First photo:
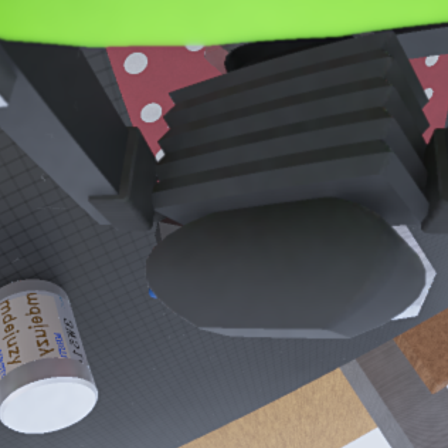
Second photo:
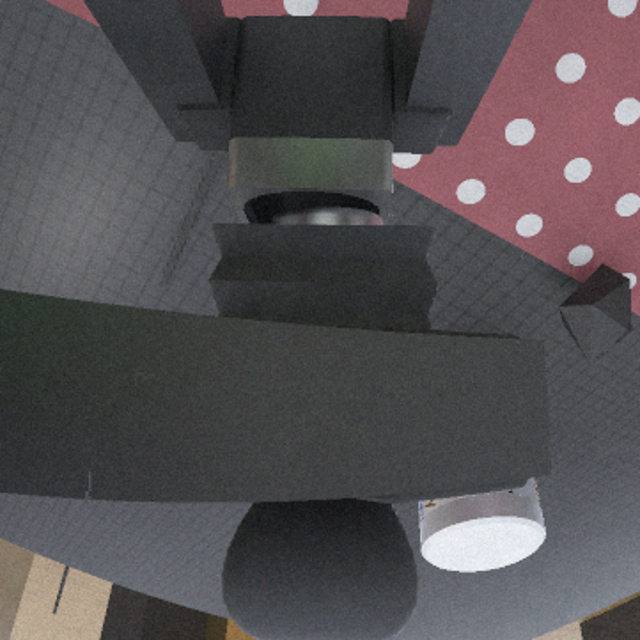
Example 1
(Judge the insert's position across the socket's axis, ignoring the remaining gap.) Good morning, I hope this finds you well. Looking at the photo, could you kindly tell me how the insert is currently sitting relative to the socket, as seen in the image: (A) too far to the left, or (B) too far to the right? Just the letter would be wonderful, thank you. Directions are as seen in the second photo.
B
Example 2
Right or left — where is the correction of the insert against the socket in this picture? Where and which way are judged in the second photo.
Left
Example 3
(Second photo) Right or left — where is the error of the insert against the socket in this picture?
Right
